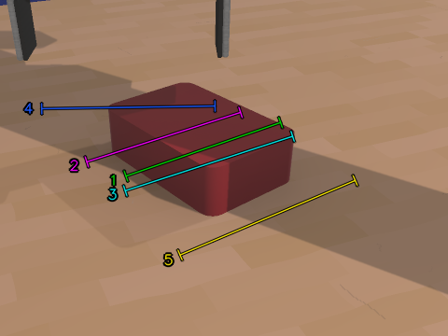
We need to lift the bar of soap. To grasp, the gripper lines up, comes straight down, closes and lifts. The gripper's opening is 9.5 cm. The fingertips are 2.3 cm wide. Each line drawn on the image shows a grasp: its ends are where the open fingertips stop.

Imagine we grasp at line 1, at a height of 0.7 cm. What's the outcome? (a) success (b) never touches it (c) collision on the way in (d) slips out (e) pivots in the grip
a
